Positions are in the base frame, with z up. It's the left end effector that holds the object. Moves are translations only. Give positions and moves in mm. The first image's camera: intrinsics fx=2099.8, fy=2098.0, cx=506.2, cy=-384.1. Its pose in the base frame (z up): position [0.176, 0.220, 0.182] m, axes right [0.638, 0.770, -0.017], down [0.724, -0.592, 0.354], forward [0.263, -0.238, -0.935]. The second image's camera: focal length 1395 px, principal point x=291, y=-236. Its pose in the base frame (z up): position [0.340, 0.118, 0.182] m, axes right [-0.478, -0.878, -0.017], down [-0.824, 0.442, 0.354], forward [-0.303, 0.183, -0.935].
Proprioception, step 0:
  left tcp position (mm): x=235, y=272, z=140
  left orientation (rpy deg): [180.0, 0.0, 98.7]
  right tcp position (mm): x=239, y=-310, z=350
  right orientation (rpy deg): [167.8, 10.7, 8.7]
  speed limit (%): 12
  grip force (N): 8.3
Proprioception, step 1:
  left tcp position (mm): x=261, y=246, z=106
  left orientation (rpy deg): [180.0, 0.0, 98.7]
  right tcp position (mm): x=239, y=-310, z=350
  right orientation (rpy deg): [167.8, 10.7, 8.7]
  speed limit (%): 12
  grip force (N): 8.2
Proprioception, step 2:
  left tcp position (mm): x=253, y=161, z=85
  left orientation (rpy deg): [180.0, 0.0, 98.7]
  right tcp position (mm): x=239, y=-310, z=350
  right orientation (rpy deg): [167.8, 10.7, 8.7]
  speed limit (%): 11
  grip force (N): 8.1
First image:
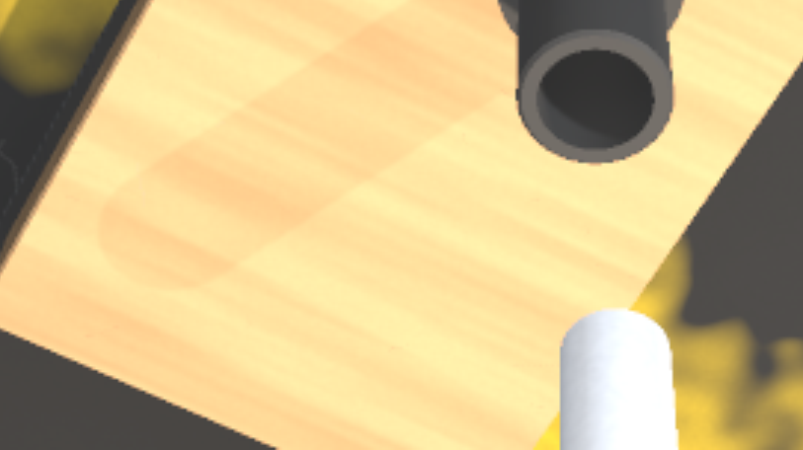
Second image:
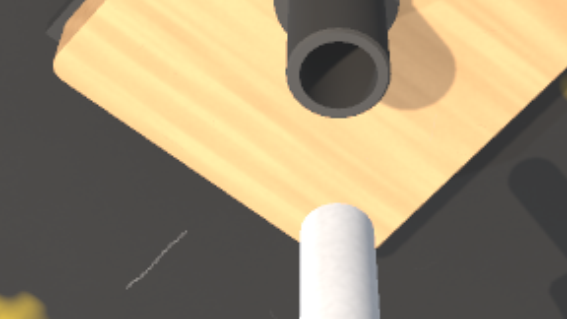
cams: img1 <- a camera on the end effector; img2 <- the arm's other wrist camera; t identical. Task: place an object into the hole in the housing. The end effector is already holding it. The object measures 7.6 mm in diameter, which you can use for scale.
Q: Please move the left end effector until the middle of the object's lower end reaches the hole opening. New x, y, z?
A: x=252, y=161, z=55

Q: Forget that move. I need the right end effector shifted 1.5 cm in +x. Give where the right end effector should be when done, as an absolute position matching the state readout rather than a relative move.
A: x=254, y=-310, z=350
